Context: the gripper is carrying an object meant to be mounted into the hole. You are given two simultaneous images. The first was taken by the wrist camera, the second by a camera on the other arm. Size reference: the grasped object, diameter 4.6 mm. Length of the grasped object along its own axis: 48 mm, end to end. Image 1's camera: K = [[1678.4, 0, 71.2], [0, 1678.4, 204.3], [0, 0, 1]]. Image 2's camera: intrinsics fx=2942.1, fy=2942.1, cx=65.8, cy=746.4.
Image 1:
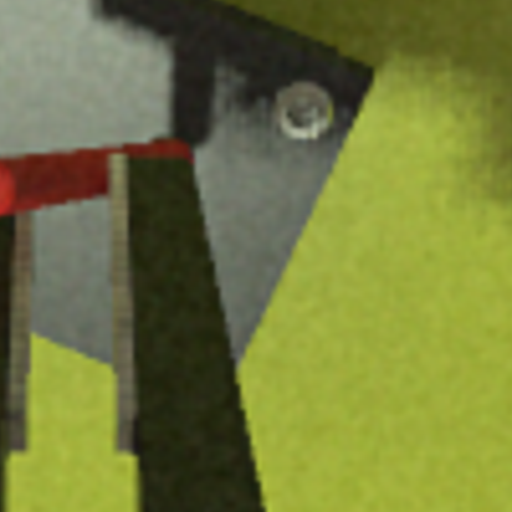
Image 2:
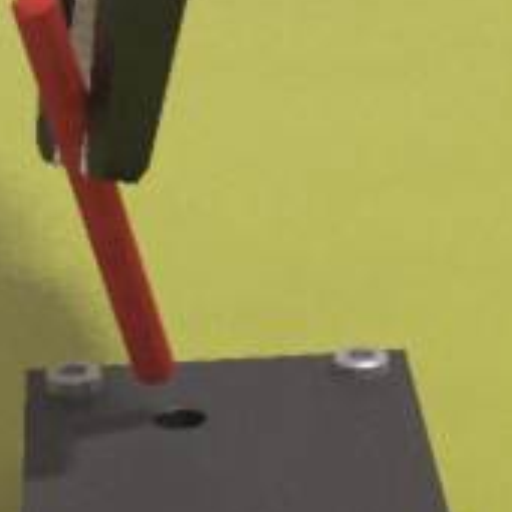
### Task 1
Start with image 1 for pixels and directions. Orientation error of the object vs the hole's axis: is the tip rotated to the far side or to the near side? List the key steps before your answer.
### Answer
Tip at [174, 161]
30 mm back along its center line: [70, 176]
If it were straight, that would be at [131, 284]
The difference has a component of 71.3 px to the near side
At about 10.3 px/mm, that's 71.3 / 10.3 = 6.9 mm
Its back end leans asin(6.9 / 30) = 13° that way, so its tip points to the far side
Answer: far side
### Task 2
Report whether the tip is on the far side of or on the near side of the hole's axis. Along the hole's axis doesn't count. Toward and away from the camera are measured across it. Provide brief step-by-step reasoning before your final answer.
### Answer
Image 1: tip at [174, 161], hole at [167, 161]
Image 2: tip at [156, 373], hole at [180, 418]
Let g be the gap along the axis, d the offset away from image 1's camera, and s the offset to the right in image 1
s ≈ 0.7 mm
In image 1 it looks -0.2 mm out along the axis: 0.38 g + 0.92 d = -0.2
In image 2 it looks 4.9 mm out along the axis: 0.92 g + 0.03 d + 0.39 s = 4.9
Solving: g = 5.1 mm, d = -2.3 mm
Answer: near side
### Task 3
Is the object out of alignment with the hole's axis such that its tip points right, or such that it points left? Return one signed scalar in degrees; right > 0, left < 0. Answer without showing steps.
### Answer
+16
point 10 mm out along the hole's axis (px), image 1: [154, 196]
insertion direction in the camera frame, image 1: [0.18, -0.38, 0.91]
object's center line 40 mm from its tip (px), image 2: [55, 69]
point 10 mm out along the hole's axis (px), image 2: [176, 332]
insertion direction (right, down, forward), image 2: [0.06, 0.87, 0.49]
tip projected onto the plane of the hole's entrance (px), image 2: [158, 417]
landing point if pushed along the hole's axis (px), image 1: [179, 144]
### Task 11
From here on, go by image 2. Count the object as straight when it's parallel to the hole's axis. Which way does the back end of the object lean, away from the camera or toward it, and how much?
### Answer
Toward the camera, 17 degrees.
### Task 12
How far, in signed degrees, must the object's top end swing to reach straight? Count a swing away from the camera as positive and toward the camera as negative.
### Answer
+17°
